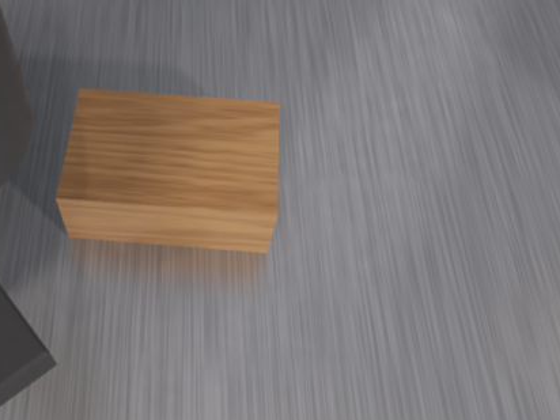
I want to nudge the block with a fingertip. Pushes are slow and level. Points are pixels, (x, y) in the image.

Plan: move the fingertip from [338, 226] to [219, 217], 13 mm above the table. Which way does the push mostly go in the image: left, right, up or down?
left

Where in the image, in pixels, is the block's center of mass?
[173, 170]

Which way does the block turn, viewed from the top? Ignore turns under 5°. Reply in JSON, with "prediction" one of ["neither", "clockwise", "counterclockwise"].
{"prediction": "clockwise"}
